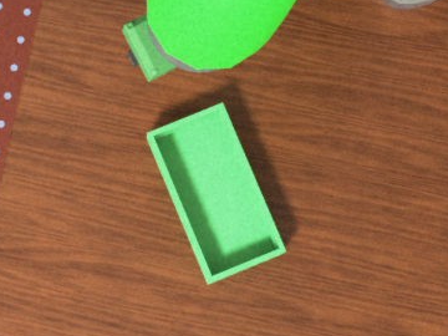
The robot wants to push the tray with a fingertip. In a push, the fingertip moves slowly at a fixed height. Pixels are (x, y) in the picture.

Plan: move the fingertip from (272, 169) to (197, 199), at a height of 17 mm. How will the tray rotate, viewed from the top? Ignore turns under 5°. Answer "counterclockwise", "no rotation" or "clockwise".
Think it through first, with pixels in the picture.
In the picture, it goes mostly left.
The center of mass is at (214, 194).
The push's line passes through the center of mass.
Pushing left, through the center of mass, slides it with almost no turn.
Answer: no rotation
